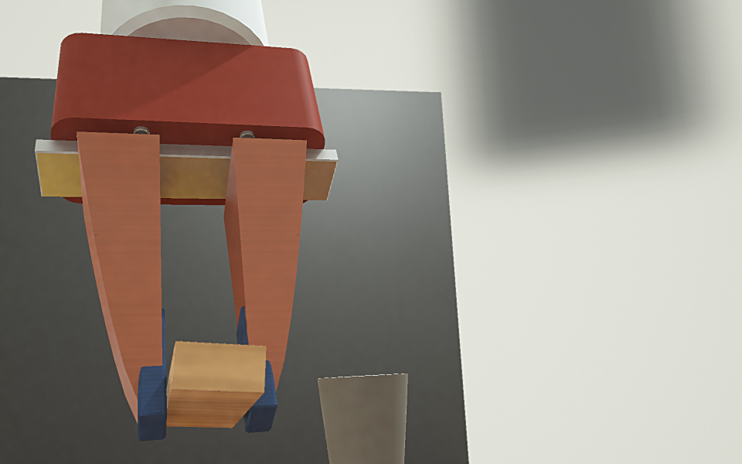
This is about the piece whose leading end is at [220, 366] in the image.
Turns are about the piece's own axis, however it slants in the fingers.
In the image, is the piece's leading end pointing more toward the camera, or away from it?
toward
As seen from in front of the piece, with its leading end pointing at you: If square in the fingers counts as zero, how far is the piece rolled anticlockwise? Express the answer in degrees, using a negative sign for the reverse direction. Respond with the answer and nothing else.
-6
